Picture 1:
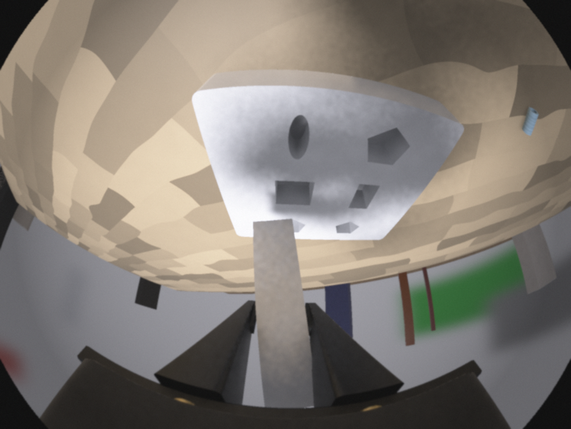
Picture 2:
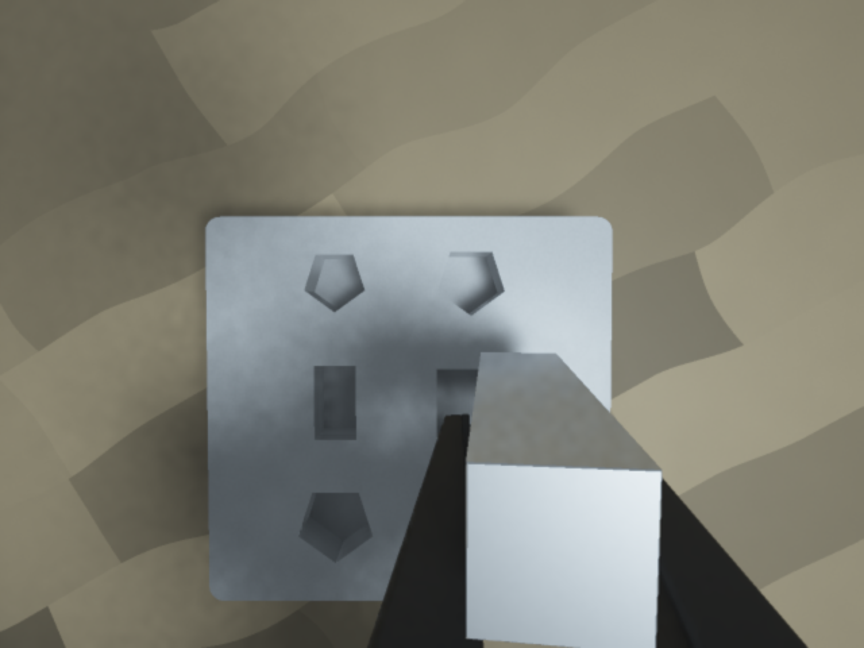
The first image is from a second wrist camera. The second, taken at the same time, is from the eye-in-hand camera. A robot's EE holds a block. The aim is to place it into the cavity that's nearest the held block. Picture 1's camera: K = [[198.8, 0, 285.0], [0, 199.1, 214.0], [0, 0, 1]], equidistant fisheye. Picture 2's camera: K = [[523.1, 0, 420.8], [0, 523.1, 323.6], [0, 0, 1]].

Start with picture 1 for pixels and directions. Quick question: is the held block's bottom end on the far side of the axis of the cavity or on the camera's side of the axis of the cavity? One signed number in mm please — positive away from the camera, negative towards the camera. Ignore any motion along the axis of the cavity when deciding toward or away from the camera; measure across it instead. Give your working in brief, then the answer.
Tip at (273, 230), cavity at (293, 193)
Gap along the axis ≈ 18.0 mm
Pushed straight in, it lands at (275, 200)
Its miss has a component of 7.9 px away from the camera
Scale that way ≈ 1.17 px/mm
Offset = 7.9 / 1.17 = 6.8 mm
Answer: 6.8
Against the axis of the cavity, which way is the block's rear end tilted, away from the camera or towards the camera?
Towards
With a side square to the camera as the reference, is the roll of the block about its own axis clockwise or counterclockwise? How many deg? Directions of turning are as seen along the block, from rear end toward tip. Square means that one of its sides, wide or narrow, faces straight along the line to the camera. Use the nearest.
Clockwise, 1°
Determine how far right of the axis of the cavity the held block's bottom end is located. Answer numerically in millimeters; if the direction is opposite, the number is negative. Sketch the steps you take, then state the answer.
Tip at (273, 230), cavity at (293, 193)
Gap along the axis ≈ 18.0 mm
Pushed straight in, it lands at (275, 200)
Its miss has a component of 18.3 px left
Scale that way ≈ 1.9 px/mm
Offset = 18.3 / 1.9 = 9.6 mm
Answer: -9.6
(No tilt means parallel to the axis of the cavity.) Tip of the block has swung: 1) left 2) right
1
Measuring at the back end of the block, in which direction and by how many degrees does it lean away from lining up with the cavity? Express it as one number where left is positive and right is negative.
-7°
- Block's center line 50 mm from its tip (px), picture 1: (283, 336)
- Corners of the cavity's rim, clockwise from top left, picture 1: (275, 180), (314, 182), (310, 205), (275, 204)
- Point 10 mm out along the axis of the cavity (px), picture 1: (293, 209)
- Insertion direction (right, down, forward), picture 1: [0.03, -0.84, 0.54]
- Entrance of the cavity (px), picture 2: (470, 403)
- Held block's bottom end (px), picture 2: (517, 389)
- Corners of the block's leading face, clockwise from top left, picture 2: (480, 352), (556, 353), (554, 426), (480, 424)
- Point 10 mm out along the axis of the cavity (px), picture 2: (474, 410)
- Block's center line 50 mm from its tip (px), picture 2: (535, 457)
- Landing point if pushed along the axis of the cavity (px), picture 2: (505, 379)
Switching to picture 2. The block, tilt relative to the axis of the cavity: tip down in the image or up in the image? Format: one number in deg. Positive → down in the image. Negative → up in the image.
-3
